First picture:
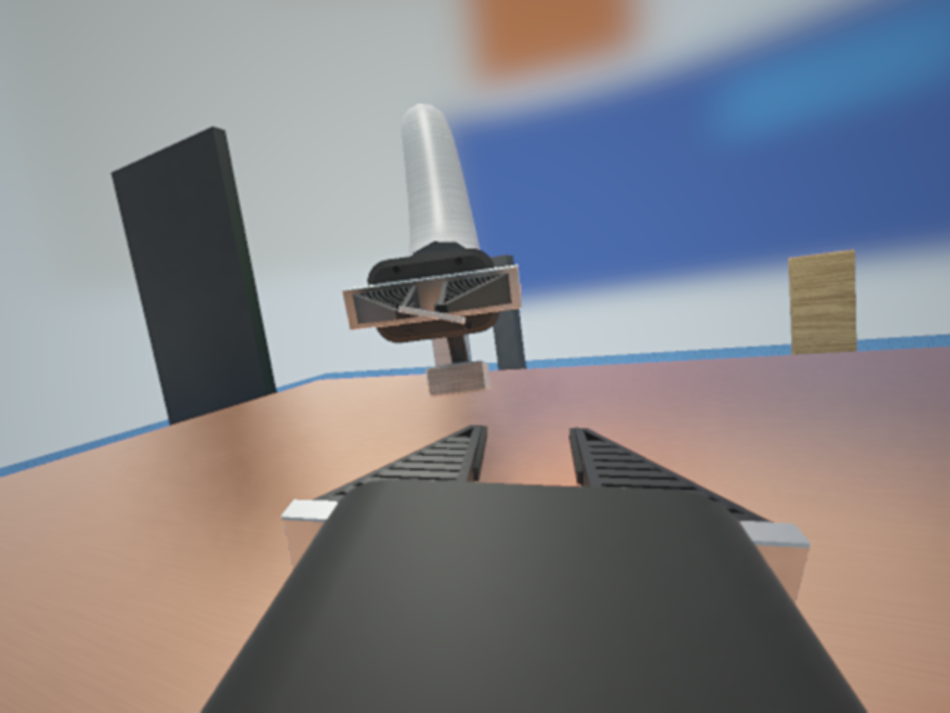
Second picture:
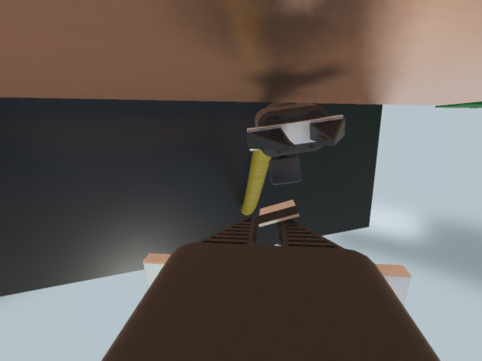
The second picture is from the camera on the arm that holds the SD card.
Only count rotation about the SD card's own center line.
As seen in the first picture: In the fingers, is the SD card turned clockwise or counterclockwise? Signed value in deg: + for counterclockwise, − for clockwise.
-18

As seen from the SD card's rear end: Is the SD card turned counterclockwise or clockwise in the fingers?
Counterclockwise

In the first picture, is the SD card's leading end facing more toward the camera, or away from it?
Toward

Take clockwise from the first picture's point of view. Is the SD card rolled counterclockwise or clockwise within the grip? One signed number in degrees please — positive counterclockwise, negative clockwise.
-18

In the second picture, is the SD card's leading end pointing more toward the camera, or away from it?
Away
